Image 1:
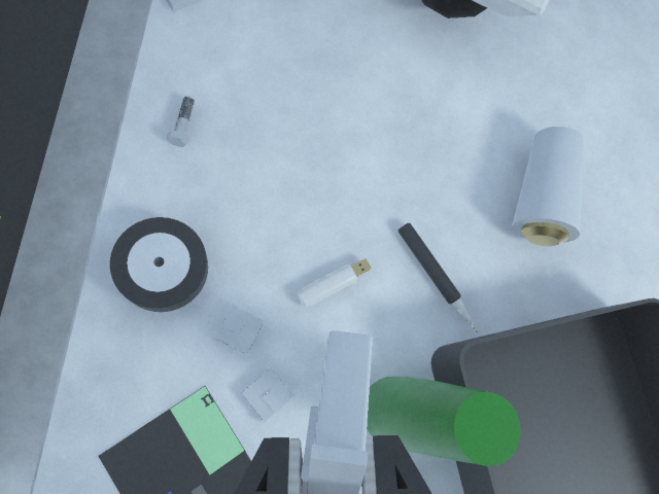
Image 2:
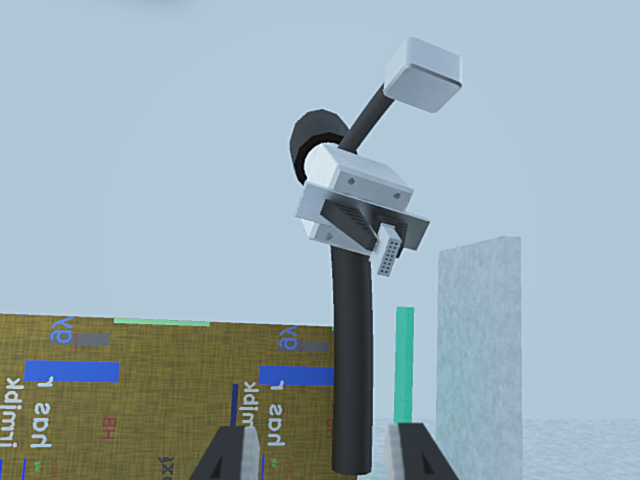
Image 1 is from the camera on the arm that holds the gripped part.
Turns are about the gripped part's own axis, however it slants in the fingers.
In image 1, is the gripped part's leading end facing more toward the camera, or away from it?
Away

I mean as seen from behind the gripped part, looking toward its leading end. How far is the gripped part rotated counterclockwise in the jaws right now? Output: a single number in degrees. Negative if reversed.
-4
